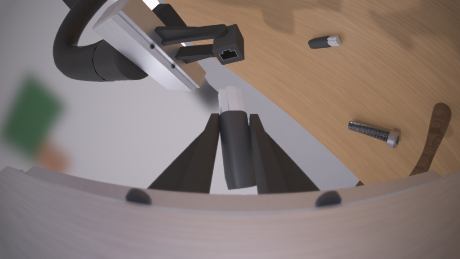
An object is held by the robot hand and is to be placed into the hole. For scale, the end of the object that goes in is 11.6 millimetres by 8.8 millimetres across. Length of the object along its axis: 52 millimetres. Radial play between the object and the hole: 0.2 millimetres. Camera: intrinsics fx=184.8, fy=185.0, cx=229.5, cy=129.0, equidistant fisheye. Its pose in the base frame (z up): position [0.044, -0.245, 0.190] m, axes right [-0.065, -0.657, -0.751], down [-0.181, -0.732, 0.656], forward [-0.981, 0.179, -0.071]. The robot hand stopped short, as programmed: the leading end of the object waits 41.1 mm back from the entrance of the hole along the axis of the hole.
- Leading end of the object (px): [229, 91]
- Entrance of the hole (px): [228, 55]
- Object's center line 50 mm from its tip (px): [241, 183]
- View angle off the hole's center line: 47 deg
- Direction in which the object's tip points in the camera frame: [-0.12, -0.92, 0.37]
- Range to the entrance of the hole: 14.0 cm
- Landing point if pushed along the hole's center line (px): [230, 41]
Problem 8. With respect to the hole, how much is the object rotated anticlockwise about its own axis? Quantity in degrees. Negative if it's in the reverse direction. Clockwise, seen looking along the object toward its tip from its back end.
-32
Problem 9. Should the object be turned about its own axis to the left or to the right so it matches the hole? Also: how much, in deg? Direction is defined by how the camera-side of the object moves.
Left, 32 deg
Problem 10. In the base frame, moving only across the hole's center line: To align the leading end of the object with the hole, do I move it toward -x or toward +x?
-x
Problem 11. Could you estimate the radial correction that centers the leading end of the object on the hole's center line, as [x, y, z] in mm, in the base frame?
[-14.2, -0.5, 3.1]
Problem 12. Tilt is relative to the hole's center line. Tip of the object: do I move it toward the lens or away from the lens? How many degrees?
Toward the lens, 2°
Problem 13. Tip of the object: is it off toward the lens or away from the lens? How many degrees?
Away from the lens, 2°
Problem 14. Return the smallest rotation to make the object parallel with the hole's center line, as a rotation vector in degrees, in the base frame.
[-8, -2, 0]
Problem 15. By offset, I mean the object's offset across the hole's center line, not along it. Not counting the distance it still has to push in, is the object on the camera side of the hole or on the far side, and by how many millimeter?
On the camera side, 14.5 mm.
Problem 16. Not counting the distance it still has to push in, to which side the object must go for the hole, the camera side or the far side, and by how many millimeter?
To the far side, 14.5 mm.
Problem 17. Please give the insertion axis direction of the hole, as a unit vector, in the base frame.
[-0.17, 0.74, -0.65]
